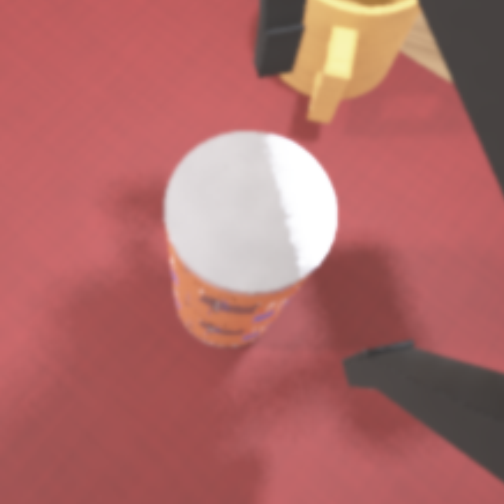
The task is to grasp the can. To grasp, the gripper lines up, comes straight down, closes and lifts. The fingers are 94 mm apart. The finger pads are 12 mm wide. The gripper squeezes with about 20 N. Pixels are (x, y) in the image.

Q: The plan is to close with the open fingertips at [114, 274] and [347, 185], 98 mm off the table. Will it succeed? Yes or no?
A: Yes
